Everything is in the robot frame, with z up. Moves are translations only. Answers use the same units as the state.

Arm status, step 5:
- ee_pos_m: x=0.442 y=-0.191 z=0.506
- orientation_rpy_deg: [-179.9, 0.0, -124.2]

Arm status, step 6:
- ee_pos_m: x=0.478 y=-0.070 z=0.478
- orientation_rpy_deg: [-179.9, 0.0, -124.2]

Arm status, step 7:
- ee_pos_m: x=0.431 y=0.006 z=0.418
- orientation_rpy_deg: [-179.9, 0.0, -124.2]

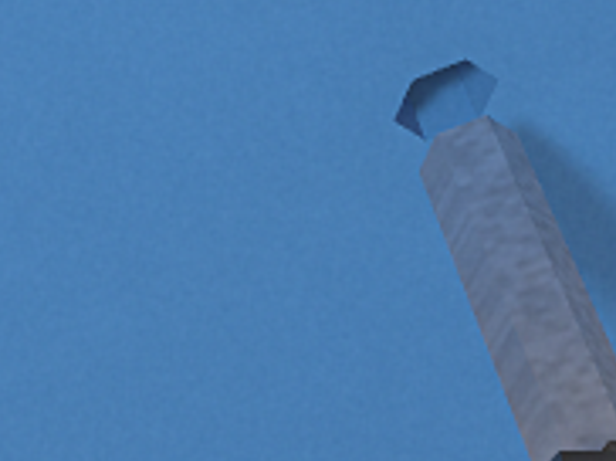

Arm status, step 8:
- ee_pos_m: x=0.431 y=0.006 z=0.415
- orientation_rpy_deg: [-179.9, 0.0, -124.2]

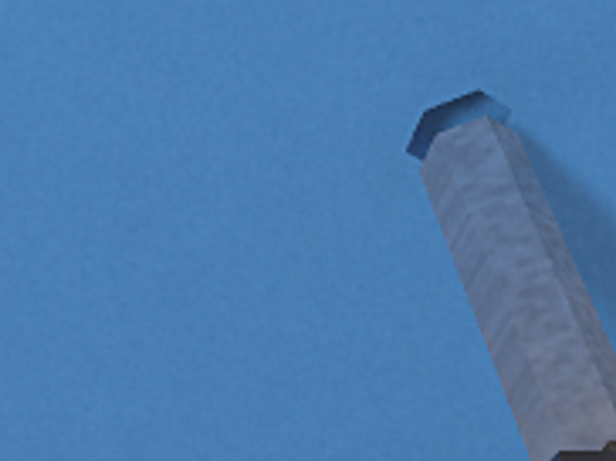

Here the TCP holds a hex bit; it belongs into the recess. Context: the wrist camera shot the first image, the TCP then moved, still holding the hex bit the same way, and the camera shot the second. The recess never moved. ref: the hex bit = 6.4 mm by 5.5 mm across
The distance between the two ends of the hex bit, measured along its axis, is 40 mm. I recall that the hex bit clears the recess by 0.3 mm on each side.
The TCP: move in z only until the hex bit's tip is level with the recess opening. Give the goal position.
x=0.431 y=0.006 z=0.413
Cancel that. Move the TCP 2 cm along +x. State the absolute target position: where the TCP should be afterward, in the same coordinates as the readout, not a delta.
x=0.451 y=0.006 z=0.415
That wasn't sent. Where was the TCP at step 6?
x=0.478 y=-0.070 z=0.478
